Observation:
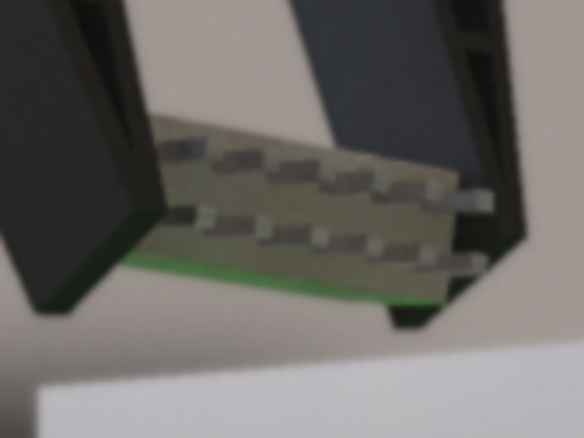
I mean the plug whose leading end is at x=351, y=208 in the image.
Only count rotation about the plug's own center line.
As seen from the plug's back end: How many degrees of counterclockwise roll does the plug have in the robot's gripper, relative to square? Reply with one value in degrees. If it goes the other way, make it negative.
5.2

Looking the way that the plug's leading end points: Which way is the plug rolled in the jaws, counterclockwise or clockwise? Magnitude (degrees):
Counterclockwise, 5.2 degrees
